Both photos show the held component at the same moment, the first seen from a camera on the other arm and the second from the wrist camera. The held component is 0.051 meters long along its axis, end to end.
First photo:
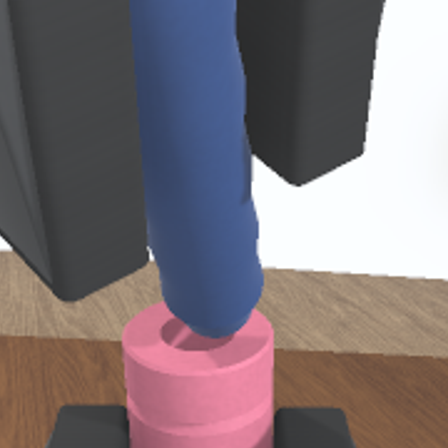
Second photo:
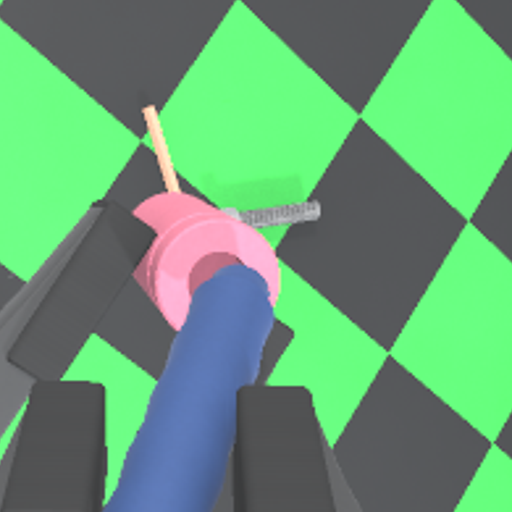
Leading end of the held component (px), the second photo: [239, 289]
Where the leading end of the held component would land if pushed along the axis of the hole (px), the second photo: [235, 286]
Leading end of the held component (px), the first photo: [216, 306]
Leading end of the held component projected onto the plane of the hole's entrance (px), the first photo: [216, 326]
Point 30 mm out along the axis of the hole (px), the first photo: [188, 52]

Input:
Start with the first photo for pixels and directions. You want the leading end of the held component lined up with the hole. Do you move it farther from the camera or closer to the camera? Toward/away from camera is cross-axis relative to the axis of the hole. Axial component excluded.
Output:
Closer

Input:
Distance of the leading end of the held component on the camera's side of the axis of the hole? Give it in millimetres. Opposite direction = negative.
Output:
-0.9
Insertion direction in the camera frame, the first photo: [0.03, 0.81, 0.58]

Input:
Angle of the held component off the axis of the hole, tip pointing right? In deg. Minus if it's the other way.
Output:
+5

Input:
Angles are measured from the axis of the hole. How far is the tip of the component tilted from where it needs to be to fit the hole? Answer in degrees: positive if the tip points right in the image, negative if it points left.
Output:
+5°

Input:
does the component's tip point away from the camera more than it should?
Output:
yes

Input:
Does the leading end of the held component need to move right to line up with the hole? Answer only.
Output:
No

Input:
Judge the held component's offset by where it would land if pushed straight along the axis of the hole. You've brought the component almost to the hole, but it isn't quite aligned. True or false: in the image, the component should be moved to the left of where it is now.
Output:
True
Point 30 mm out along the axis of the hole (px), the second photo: [274, 330]
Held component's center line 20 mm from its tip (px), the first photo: [197, 202]
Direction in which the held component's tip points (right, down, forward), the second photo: [0.24, -0.60, 0.76]
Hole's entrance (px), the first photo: [197, 331]
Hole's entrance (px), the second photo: [218, 283]

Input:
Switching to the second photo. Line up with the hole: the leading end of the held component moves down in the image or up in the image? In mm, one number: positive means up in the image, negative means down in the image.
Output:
+0.5

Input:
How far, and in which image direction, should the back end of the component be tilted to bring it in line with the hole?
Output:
22° to the right

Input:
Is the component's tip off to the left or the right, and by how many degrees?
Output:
The right, 22°
